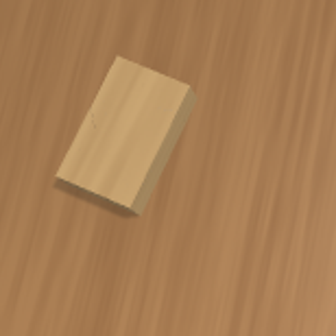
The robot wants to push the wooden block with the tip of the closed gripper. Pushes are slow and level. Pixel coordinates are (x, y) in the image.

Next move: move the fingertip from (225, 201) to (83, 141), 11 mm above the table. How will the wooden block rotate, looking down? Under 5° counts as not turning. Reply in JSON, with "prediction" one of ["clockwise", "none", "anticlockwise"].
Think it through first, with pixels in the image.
In the image, it goes mostly left.
The center of mass is at (128, 136).
The push's line passes below the center of mass.
Pushing left, below the center of mass, turns it clockwise.
Answer: {"prediction": "clockwise"}
